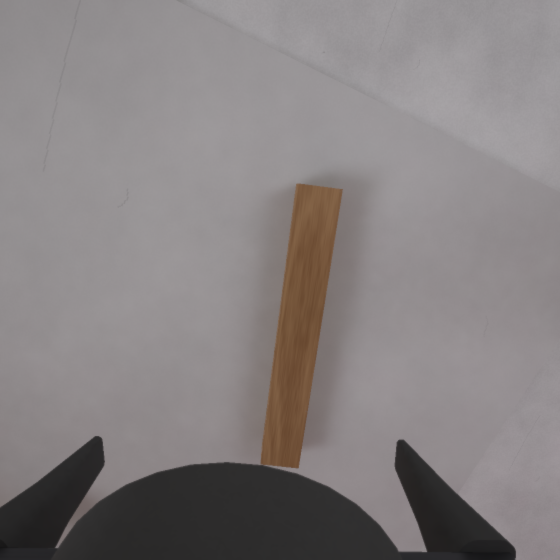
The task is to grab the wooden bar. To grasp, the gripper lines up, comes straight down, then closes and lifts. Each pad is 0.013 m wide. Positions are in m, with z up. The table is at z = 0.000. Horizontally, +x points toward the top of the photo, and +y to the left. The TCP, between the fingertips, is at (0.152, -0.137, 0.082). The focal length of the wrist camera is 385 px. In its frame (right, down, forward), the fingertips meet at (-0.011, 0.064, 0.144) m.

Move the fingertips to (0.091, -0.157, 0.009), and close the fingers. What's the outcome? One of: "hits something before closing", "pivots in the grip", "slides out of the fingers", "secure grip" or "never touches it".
secure grip

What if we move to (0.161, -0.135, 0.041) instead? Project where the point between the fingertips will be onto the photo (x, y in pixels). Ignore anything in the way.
(251, 378)

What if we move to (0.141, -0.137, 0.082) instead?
(250, 477)

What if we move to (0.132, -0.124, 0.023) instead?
(234, 410)

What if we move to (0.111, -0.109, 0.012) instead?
(211, 432)
